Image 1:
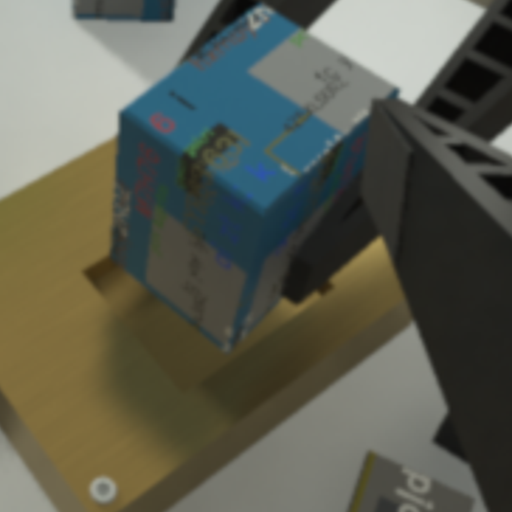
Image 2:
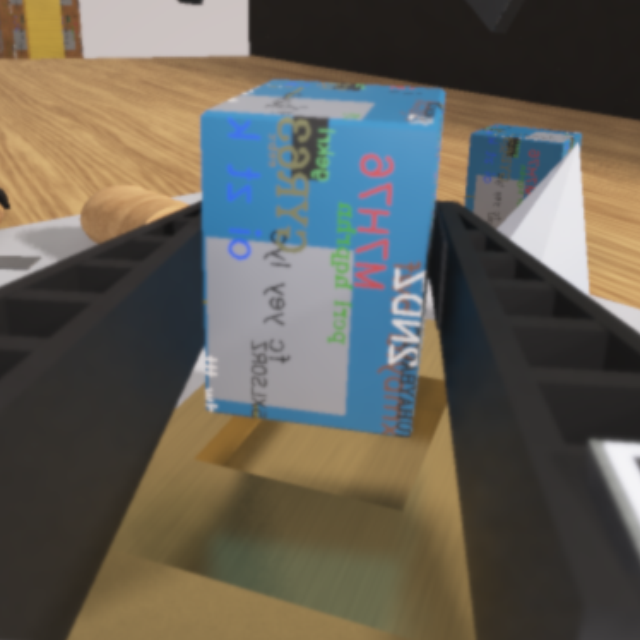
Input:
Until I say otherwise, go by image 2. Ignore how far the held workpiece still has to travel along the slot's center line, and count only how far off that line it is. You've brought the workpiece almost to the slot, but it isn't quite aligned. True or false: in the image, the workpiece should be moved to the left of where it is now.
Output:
False
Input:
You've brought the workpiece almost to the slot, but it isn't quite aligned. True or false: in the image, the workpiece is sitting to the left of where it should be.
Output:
True
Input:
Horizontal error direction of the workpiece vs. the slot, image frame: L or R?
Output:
L
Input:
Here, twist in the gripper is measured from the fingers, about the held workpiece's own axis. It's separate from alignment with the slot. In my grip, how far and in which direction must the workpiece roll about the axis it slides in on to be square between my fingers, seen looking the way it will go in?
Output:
5° counterclockwise
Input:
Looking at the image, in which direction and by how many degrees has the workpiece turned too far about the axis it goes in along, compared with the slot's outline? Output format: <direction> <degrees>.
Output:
counterclockwise 10
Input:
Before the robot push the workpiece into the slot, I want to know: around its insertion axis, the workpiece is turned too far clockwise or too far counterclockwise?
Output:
Too far counterclockwise
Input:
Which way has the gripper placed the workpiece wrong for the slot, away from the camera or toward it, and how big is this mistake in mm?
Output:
Toward the camera, 2.7 mm.
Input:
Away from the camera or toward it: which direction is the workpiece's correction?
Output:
Away from the camera.
